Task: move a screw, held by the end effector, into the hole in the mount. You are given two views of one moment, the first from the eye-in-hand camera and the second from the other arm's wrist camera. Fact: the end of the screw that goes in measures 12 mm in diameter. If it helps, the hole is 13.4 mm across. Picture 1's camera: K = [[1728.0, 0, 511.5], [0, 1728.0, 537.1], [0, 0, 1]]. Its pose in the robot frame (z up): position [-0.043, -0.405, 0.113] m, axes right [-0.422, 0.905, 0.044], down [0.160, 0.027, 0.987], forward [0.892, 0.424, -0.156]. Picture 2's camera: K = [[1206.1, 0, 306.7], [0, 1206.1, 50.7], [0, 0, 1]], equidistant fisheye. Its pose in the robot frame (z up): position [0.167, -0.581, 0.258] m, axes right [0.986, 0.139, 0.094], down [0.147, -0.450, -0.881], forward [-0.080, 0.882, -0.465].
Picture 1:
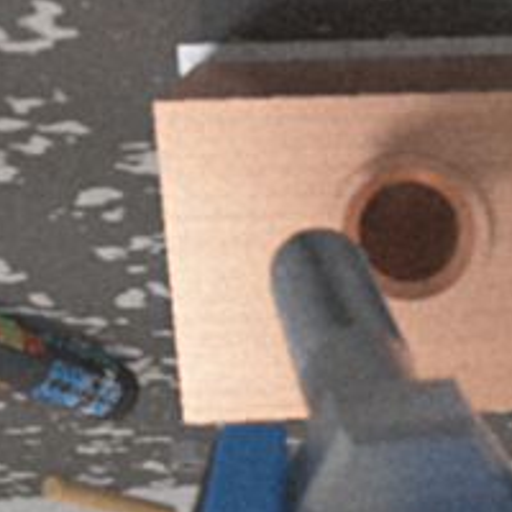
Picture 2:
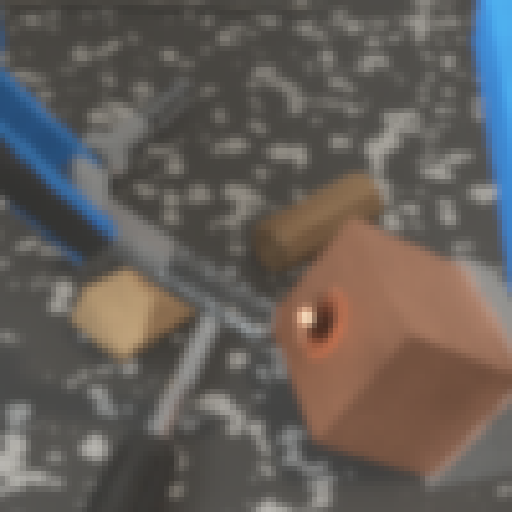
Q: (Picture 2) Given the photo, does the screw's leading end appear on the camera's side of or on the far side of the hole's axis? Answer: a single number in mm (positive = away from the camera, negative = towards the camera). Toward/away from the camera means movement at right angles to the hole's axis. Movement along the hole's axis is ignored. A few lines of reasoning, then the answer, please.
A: Tip at [263, 323], hole at [316, 321]
Gap along the axis ≈ 21.1 mm
Pushed straight in, it lands at [325, 346]
Its miss has a component of 18.1 px towards the camera
Scale that way ≈ 2.07 px/mm
Offset = 18.1 / 2.07 = 8.7 mm
=> -8.7

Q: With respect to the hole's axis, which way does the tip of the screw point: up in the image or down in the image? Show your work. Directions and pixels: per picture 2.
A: Tip at [263, 323]
30 mm back along its center line: [173, 266]
If it were straight, that would be at [168, 286]
The difference has a component of 20.4 px up in the image
At about 3.96 px/mm, that's 20.4 / 3.96 = 5.2 mm
Its back end leans asin(5.2 / 30) = 10° that way, so its tip points down in the image
=> down

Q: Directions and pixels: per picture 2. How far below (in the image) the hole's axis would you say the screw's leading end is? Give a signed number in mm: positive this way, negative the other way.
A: 5.7

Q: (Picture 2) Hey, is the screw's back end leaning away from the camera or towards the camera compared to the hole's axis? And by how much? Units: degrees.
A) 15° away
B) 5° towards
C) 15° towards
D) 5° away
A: D
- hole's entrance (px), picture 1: [408, 235]
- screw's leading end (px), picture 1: [317, 273]
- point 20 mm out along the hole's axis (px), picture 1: [407, 271]
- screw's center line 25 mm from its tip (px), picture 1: [346, 350]
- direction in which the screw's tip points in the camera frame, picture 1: [-0.22, -0.45, 0.87]
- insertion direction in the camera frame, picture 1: [-0.05, -0.37, 0.93]
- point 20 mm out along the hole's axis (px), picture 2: [258, 298]
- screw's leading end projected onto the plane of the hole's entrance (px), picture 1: [326, 235]

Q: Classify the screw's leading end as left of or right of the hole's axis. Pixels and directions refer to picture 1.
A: left

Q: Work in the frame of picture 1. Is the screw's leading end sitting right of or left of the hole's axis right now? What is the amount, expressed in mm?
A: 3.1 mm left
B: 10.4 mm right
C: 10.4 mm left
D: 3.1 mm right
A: C
